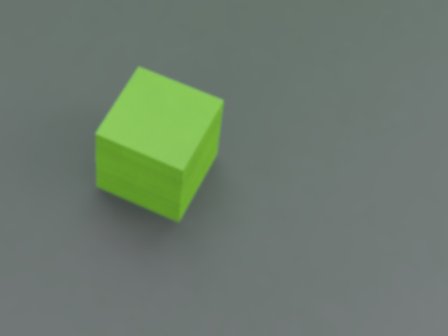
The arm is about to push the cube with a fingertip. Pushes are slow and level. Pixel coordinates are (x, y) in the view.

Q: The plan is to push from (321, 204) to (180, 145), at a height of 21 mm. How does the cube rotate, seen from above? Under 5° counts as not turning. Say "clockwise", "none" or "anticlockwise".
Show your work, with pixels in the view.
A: In the view, it goes mostly left.
The center of mass is at (158, 144). Projected to the push's height, it's at (159, 137).
The push's line passes through the center of mass.
Pushing left, through the center of mass, slides it with almost no turn.
Answer: none
